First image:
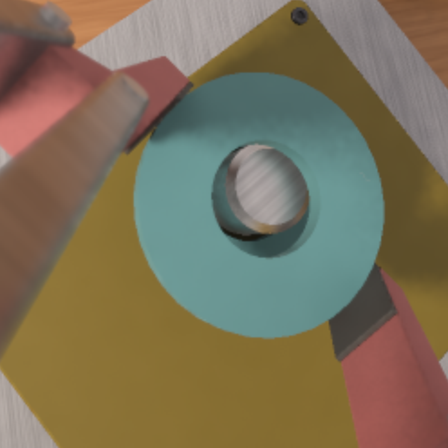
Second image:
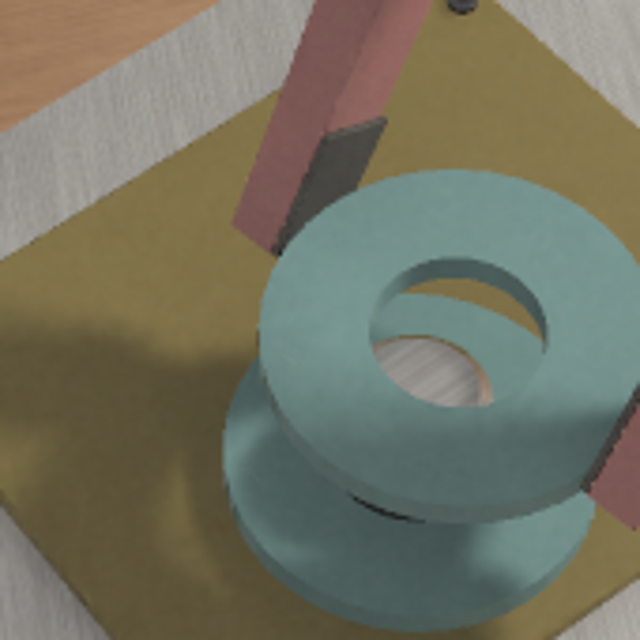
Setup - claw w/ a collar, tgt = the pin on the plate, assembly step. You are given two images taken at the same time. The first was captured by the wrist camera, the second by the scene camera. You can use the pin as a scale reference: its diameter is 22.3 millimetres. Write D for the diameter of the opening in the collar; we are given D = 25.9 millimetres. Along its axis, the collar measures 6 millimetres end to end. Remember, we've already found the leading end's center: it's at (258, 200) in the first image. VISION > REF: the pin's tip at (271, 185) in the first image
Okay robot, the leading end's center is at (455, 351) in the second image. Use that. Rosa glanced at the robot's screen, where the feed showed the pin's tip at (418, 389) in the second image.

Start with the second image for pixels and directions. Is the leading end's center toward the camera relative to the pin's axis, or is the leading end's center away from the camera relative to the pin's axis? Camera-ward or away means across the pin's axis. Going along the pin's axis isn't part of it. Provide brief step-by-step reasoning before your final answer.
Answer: The second image: leading end at (455, 351), pin at (418, 389)
The first image: leading end at (258, 200), pin at (271, 185)
Let g be the gap along the axis, d the offset away from the second image's camera, and s the offset to the right in the second image
s ≈ 4.8 mm
In the second image it looks 6.3 mm out along the axis: 0.54 g + 0.84 d - 0.01 s = 6.3
In the first image it looks 2.4 mm across the axis (down is positive): 0.94 d - 0.35 s = 2.4
Solving: g = 5.0 mm, d = 4.3 mm
Final answer: away
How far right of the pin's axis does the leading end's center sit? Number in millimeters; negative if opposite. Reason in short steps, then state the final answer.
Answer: Leading end at (455, 351), pin at (418, 389)
Gap along the axis ≈ 4.9 mm
Pushed straight on, it lands at (453, 368)
Its miss has a component of 32.3 px right
Scale that way ≈ 6.78 px/mm
Offset = 32.3 / 6.78 = 4.8 mm
Final answer: 4.8
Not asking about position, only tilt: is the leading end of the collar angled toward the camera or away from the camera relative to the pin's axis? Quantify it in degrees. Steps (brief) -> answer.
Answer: Leading end at (455, 351)
10 mm back along its center line: (459, 315)
If it were straight, that would be at (460, 313)
The difference has a component of 1.6 px toward the camera
At about 5.7 px/mm, that's 1.6 / 5.7 = 0.3 mm
Its back end leans asin(0.3 / 10) = 2° that way, so its leading end points away from the camera
Final answer: away, 2 degrees
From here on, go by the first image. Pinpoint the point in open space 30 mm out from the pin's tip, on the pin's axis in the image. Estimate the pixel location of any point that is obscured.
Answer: (327, 172)
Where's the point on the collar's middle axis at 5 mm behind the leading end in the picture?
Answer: (266, 198)
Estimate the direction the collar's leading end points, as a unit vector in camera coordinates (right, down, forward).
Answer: [-0.27, 0.25, 0.93]
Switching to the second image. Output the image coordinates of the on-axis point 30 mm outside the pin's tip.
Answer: (431, 275)
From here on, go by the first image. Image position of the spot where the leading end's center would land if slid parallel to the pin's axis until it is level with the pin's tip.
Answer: (251, 201)
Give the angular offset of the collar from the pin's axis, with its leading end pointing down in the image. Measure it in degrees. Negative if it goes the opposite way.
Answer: 1
